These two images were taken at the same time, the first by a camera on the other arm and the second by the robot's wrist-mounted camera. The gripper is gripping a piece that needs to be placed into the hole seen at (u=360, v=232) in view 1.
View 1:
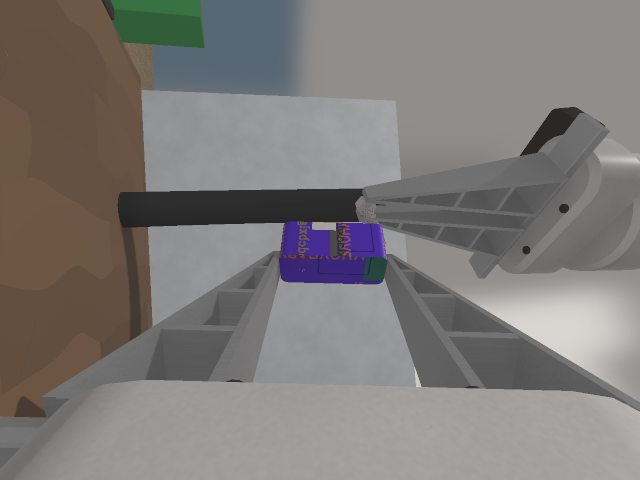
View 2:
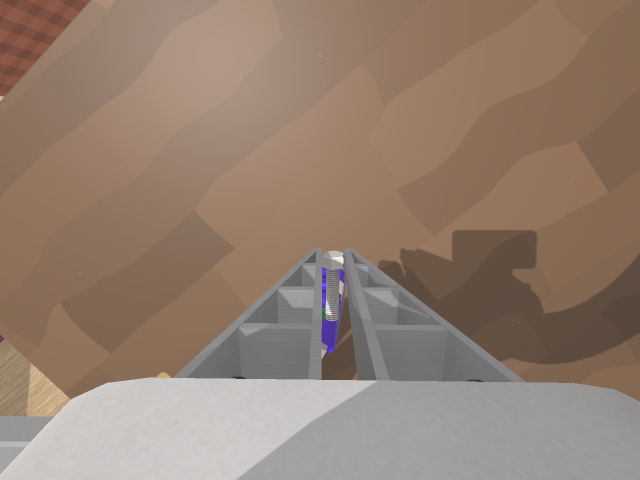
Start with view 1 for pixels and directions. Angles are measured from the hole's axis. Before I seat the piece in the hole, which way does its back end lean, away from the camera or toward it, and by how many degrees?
Toward the camera, by 4 degrees.
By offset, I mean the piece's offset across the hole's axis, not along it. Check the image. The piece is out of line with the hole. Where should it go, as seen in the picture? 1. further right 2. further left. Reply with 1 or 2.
2
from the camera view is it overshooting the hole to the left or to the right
to the right
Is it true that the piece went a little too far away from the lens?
Yes
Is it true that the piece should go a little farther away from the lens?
No
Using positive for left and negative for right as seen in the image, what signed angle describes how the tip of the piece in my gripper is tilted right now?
-10°
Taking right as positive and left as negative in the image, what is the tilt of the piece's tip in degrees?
10°
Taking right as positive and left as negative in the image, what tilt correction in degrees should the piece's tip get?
-10°
